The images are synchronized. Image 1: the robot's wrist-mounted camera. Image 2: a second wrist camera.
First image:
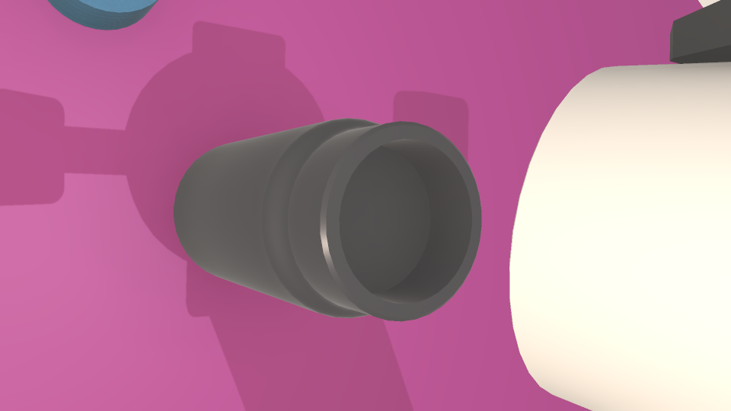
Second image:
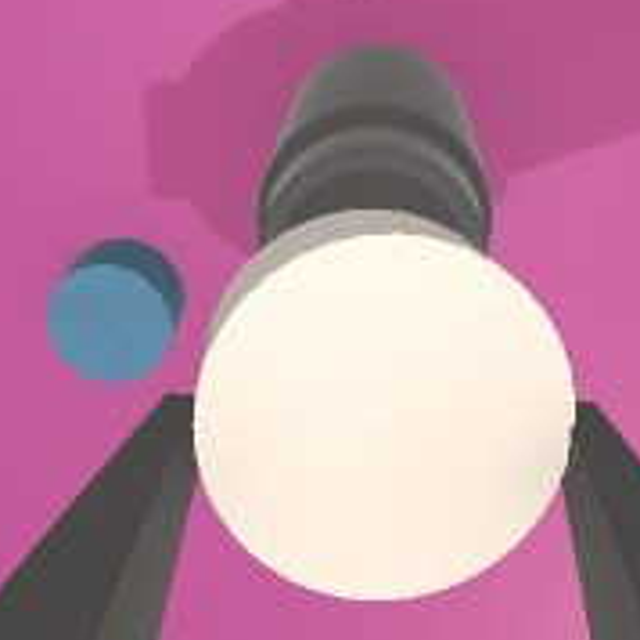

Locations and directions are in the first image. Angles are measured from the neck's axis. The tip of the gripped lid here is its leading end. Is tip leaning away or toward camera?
toward
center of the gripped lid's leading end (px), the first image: (601, 234)
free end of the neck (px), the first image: (410, 221)
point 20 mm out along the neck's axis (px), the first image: (469, 225)
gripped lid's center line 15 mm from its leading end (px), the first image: (705, 252)
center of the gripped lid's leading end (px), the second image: (368, 374)
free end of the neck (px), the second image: (372, 259)
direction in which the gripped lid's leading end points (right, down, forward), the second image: [-0.10, -0.32, 0.94]
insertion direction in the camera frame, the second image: [0.03, -0.50, 0.87]
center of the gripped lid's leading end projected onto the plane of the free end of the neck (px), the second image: (373, 259)
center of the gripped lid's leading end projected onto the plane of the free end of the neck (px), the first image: (410, 222)
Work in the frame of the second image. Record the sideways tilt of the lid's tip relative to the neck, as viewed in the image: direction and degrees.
Left, 7°
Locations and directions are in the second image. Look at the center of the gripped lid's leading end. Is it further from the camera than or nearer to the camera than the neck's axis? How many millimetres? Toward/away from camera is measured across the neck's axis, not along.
0.0 mm
